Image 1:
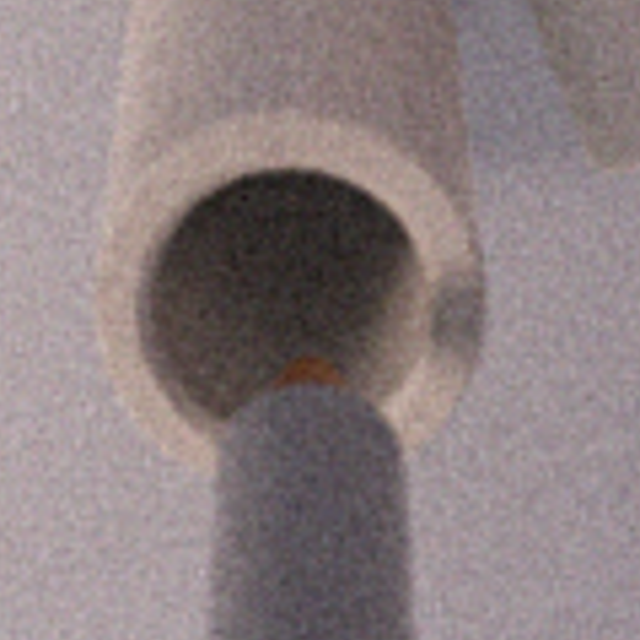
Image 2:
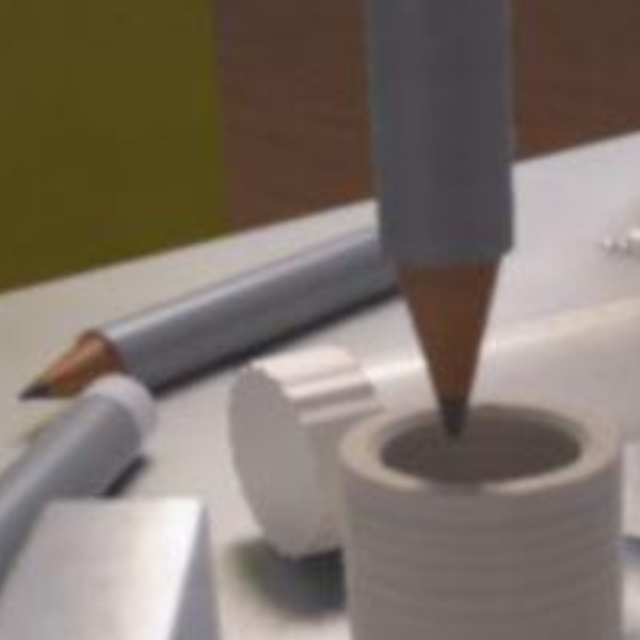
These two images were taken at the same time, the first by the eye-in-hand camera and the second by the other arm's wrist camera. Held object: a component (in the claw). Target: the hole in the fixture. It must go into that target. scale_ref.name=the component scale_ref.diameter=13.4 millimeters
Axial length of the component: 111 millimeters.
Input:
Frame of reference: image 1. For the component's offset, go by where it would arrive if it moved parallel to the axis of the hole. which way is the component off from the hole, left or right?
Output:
right
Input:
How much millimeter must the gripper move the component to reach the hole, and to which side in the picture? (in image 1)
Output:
2 mm to the left
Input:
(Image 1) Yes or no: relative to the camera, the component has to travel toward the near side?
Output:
Yes
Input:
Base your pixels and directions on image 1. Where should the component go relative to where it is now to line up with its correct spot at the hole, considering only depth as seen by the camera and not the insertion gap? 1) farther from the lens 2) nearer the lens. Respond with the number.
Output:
2
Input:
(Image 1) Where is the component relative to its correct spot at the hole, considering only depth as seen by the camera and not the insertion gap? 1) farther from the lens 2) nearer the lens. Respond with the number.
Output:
1
